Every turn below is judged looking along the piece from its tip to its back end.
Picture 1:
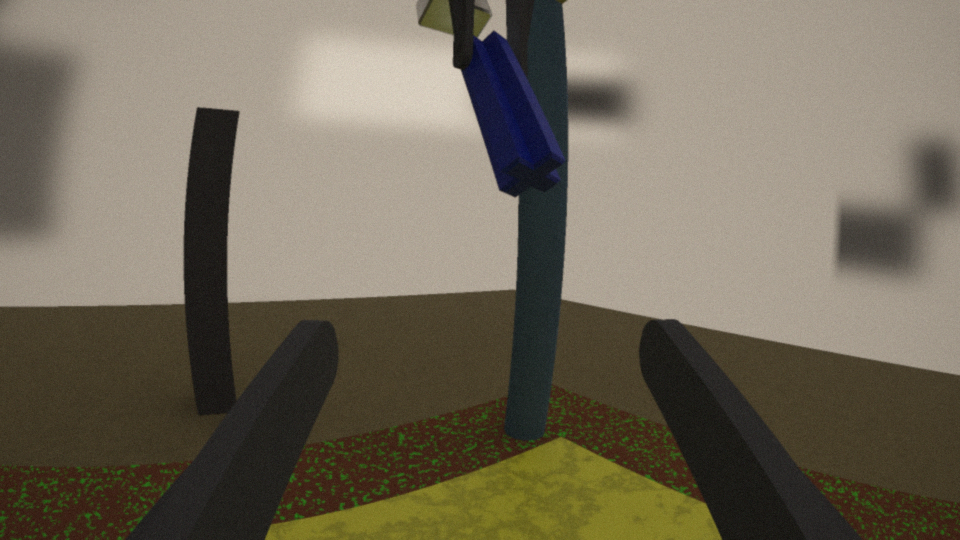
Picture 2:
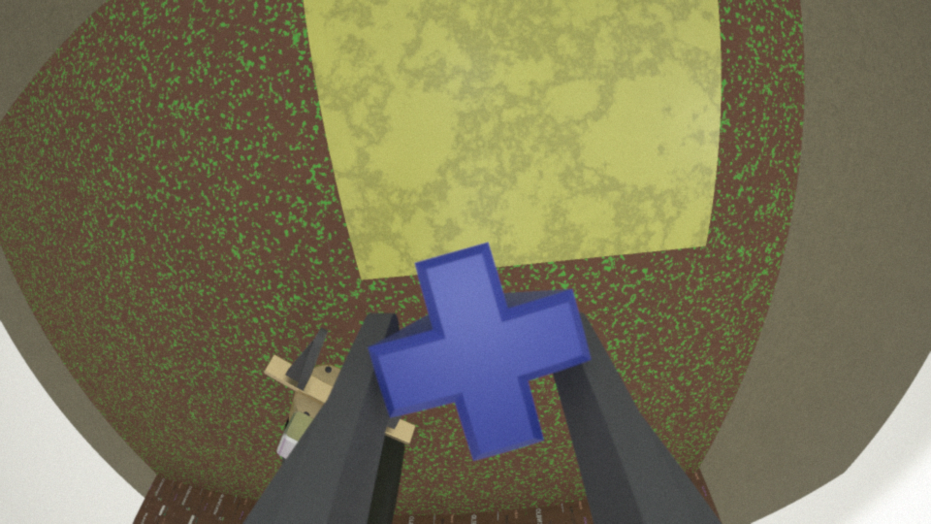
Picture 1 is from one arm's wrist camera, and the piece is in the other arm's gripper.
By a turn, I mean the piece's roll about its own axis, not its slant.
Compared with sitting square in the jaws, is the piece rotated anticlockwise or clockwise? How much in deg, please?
16.0° clockwise

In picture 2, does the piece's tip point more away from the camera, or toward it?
Away

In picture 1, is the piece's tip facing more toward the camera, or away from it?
Toward
